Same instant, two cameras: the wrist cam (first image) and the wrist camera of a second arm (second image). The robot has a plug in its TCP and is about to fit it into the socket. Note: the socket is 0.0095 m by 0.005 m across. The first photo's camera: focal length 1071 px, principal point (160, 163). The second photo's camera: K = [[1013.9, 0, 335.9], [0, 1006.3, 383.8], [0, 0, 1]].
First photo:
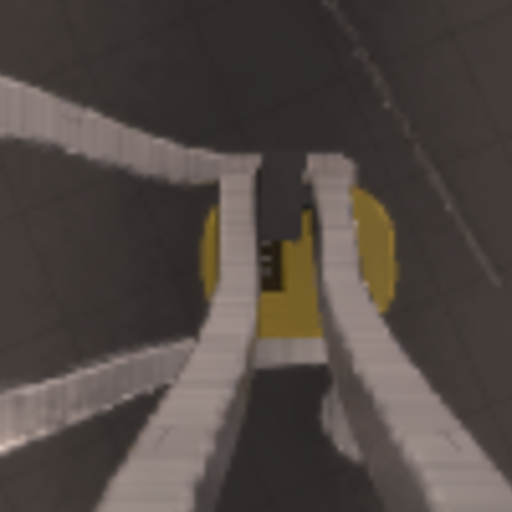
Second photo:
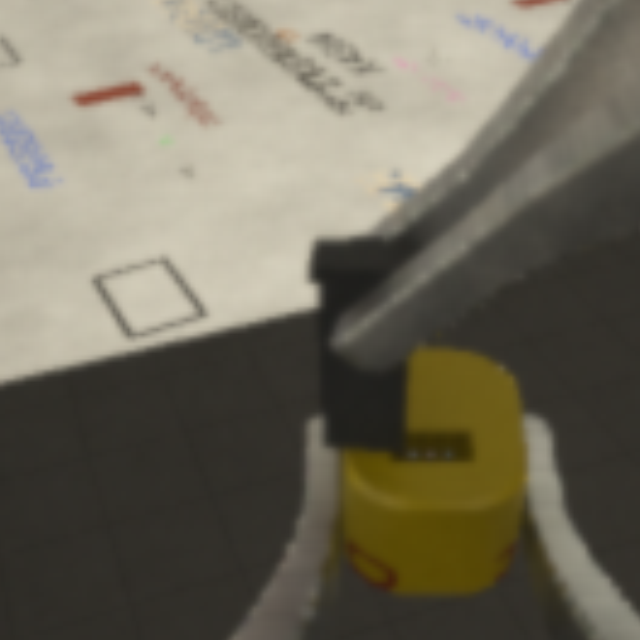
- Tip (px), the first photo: (270, 203)
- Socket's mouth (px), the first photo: (267, 257)
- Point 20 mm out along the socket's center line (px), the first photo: (275, 259)
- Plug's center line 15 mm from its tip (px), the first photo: (276, 198)
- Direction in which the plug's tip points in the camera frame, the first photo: [0.05, 0.08, 1.00]
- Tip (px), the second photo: (365, 438)
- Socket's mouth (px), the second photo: (431, 446)
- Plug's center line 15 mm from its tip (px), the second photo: (365, 336)
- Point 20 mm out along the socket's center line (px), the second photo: (441, 307)
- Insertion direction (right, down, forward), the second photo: [0.02, 0.74, 0.68]
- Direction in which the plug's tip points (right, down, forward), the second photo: [0.02, 0.74, 0.68]
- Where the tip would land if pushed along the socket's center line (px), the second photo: (365, 442)
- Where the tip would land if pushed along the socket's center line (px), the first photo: (270, 203)

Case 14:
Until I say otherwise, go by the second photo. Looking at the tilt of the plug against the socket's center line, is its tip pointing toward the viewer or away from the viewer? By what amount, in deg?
0°

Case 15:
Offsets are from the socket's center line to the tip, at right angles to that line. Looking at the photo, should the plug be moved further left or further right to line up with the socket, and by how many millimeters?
Further right, 7.5 mm

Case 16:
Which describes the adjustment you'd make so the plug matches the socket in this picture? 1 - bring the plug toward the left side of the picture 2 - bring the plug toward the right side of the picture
2

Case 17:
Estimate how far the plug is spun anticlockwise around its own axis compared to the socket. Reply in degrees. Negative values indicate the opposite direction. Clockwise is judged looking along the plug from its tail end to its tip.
-5

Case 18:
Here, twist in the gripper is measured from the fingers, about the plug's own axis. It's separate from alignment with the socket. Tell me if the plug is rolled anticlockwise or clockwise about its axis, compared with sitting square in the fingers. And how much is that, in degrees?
5° clockwise
